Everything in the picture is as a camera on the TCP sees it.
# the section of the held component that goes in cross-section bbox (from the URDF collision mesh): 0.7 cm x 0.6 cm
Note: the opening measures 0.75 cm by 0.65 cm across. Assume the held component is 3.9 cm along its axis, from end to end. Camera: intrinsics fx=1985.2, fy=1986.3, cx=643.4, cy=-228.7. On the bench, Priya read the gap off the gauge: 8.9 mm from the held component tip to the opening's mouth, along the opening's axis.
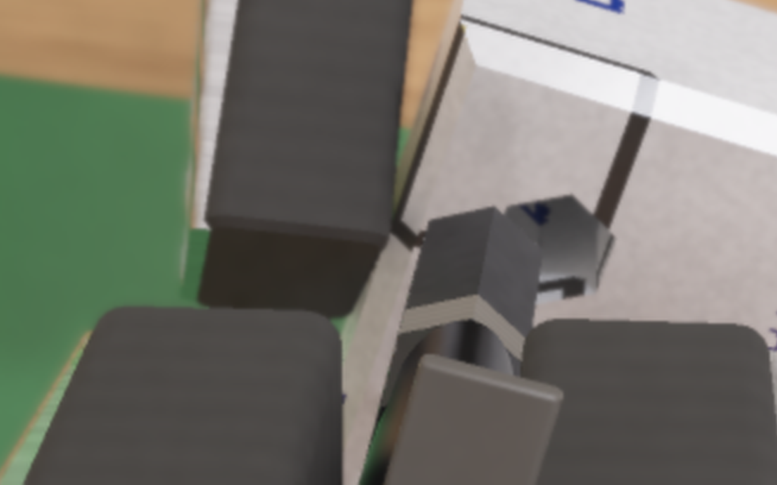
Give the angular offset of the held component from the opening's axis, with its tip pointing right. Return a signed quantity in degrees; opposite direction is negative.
2
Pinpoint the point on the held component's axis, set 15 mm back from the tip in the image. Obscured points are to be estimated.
(443, 436)
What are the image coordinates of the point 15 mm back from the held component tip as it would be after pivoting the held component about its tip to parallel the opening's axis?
(452, 443)
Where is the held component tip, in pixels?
(478, 261)
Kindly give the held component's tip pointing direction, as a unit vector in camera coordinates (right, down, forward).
[0.02, -0.28, 0.96]
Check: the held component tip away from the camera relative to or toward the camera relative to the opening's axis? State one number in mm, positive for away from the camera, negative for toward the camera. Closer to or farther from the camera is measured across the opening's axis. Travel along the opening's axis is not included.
-4.3
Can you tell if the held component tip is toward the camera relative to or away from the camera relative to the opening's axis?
Toward
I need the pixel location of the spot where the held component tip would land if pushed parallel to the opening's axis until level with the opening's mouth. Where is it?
(490, 176)
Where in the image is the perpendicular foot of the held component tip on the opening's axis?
(545, 340)
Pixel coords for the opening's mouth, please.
(551, 250)
